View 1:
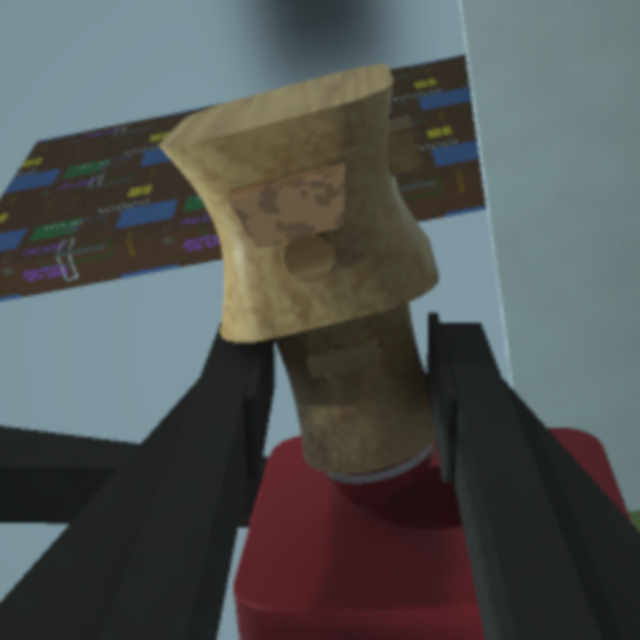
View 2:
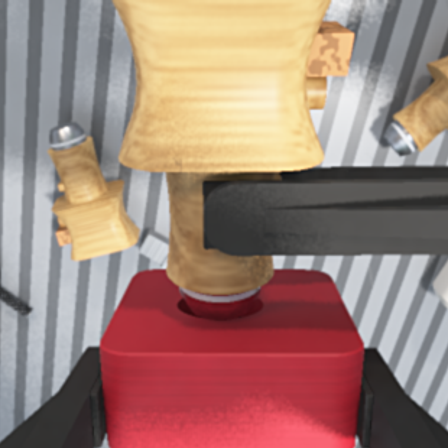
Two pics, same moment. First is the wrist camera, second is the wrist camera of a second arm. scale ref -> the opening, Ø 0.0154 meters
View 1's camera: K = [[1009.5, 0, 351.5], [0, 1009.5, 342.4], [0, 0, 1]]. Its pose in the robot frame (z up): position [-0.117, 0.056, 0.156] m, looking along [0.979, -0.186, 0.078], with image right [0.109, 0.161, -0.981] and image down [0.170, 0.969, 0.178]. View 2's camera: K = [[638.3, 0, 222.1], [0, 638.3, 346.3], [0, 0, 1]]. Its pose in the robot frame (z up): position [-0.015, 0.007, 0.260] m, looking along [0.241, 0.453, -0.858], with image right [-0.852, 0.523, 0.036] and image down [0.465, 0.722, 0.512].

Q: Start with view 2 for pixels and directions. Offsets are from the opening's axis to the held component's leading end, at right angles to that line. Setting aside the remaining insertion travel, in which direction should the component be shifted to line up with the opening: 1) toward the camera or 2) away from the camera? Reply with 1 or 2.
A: 2
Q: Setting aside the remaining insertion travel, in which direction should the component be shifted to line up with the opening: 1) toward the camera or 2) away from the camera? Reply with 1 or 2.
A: 2
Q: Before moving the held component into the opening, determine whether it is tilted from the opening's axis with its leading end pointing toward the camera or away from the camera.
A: away
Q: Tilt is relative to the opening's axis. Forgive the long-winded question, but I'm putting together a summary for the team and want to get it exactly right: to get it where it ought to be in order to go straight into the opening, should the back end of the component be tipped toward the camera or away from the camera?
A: Away
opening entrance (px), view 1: (432, 495)
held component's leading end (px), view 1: (387, 484)
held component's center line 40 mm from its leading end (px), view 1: (299, 171)
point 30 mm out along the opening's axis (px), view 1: (424, 262)
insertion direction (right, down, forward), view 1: [0.06, 0.93, 0.36]
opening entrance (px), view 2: (220, 304)
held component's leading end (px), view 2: (220, 304)
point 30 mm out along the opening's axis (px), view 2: (219, 125)
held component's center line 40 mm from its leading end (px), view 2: (220, 45)
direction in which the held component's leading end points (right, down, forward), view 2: [0.00, 0.83, 0.56]
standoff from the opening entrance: 1.8 mm
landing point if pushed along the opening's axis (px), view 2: (220, 315)
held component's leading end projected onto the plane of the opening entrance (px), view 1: (387, 497)
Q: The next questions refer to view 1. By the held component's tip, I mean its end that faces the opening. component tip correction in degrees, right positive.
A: -11
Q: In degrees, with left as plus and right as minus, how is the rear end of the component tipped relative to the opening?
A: +11°
